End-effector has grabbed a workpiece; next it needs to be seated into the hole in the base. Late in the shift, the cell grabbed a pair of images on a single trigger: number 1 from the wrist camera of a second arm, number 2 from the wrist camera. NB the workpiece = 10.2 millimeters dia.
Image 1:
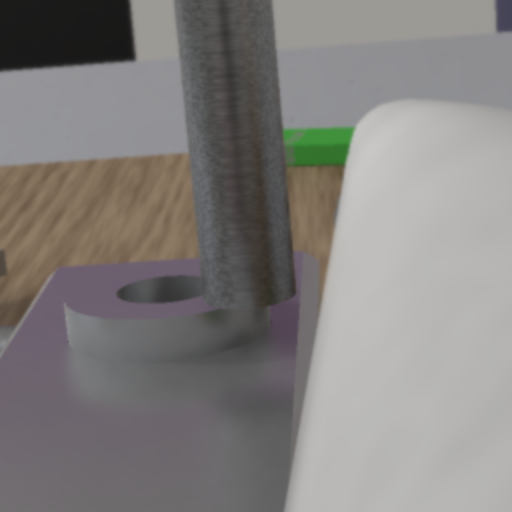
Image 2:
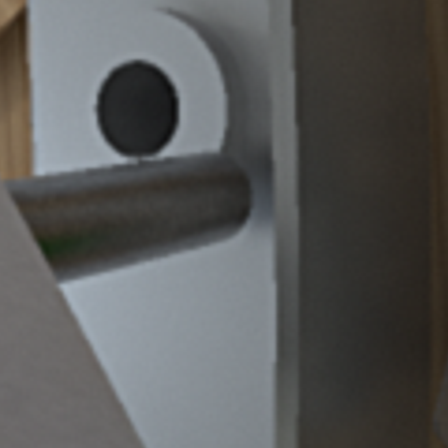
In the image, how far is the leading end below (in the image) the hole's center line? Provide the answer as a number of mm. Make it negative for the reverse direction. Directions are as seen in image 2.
+10.7

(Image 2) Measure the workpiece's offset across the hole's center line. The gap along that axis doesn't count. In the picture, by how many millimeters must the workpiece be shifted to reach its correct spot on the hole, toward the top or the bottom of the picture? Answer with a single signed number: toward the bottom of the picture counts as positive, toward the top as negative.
-10.7 mm

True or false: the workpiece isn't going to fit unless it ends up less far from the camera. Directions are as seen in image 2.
False

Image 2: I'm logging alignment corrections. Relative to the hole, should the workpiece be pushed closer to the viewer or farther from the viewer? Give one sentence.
It should be pushed farther from the viewer.

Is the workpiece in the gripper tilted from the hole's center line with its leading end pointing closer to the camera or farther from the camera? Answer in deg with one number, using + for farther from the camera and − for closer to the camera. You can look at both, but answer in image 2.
0
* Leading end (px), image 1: (250, 294)
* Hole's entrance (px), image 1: (166, 289)
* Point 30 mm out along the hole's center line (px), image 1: (140, 28)
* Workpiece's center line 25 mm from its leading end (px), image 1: (229, 66)
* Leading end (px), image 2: (211, 197)
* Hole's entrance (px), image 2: (137, 110)
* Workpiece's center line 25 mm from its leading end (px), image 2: (83, 223)
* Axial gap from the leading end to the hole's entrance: 1.5 mm
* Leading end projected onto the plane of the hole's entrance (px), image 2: (217, 196)
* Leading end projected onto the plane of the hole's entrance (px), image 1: (251, 307)

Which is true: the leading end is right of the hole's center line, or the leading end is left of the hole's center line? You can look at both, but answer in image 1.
Right

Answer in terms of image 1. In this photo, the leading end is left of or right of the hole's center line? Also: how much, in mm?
Right, 9.3 mm
